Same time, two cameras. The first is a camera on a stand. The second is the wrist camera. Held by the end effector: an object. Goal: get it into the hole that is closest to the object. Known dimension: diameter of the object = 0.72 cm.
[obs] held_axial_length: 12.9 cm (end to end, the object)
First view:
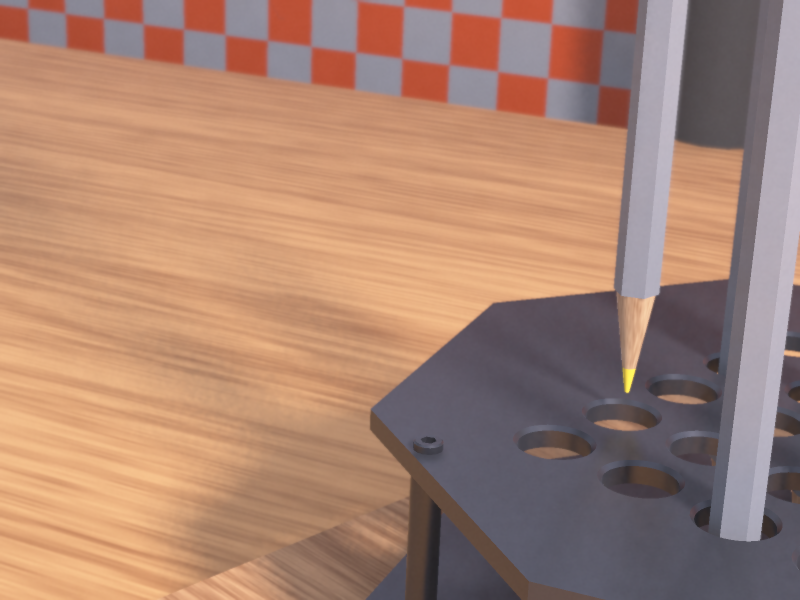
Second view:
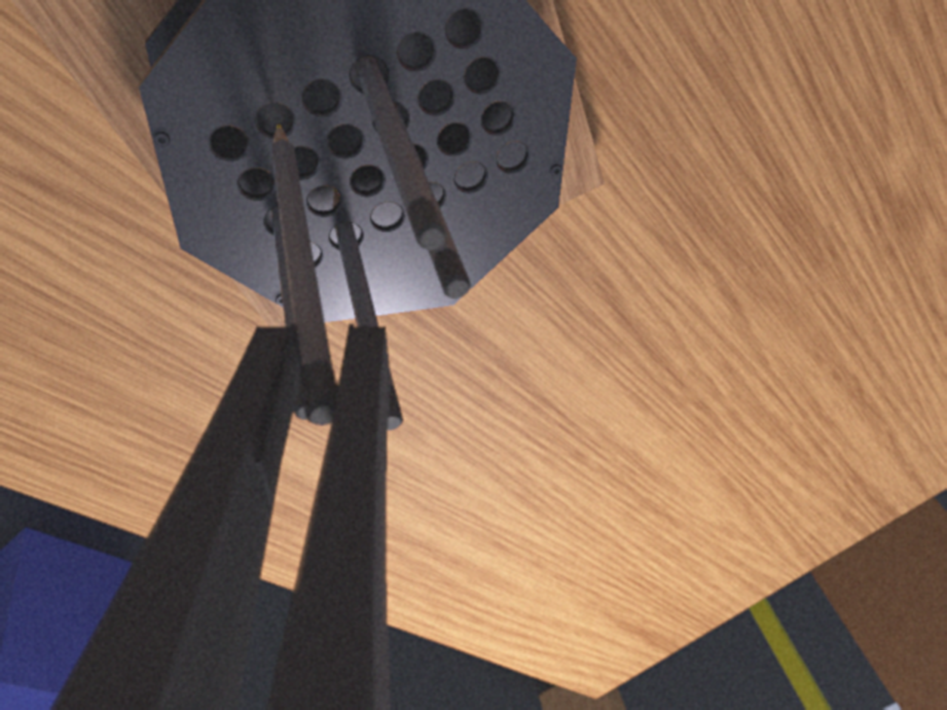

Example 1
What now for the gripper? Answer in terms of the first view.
It's lined up and straight, so push it straight in.

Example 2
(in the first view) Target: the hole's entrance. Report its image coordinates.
(621, 414)

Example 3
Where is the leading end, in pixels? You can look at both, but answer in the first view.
(626, 391)

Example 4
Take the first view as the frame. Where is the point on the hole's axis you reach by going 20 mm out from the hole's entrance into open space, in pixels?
(632, 295)

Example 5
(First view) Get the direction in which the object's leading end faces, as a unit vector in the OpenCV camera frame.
[-0.04, 0.94, 0.34]

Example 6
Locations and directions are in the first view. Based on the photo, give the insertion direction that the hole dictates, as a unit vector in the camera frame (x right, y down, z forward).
[-0.04, 0.94, 0.34]

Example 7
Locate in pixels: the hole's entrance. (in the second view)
(275, 120)

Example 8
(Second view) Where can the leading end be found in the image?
(278, 124)

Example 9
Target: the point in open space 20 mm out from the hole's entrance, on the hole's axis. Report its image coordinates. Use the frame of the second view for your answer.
(279, 150)

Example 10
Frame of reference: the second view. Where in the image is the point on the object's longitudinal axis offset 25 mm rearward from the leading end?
(284, 162)

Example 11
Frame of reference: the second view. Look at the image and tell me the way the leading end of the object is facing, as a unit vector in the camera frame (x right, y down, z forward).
[-0.25, -0.65, 0.72]

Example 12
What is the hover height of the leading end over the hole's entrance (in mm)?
3.7 mm

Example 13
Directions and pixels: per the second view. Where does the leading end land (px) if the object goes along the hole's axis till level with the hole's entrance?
(277, 119)

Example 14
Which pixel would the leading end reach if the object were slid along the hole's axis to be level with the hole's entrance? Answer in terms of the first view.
(624, 412)

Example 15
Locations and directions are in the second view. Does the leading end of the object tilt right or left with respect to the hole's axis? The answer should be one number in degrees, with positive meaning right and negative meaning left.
0
